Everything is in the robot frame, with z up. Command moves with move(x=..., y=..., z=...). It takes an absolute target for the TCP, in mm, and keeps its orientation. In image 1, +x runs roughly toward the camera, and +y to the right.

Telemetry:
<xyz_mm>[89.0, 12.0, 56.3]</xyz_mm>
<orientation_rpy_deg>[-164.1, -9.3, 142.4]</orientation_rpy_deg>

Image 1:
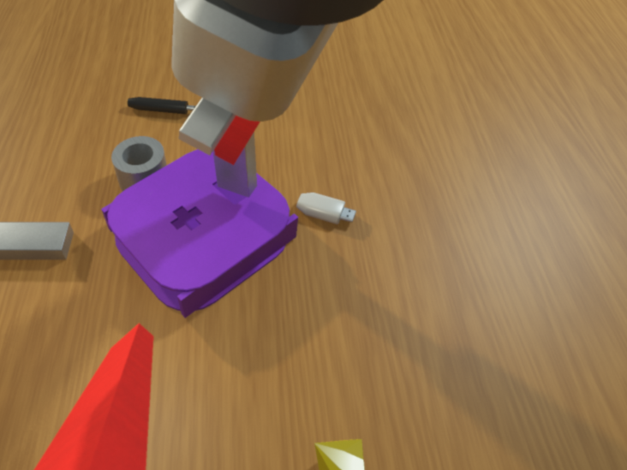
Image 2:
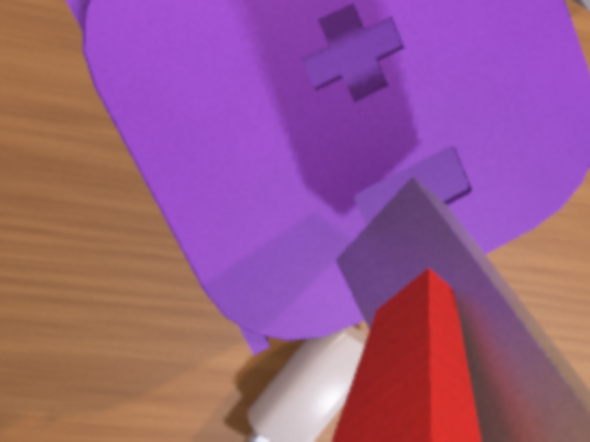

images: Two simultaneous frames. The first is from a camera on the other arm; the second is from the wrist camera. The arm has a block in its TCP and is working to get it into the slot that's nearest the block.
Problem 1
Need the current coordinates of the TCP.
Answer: [89.0, 12.0, 56.3]
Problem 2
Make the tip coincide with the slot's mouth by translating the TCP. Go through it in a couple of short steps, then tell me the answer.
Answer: Now at [89.0, 12.0, 56.3]
Move by [-5.6, -2.9, -8.2]
x: 89.0 - 5.6 = 83.4
y: 12.0 - 2.9 = 9.1
z: 56.3 - 8.2 = 48.1
Answer: move(x=83.4, y=9.1, z=48.1)
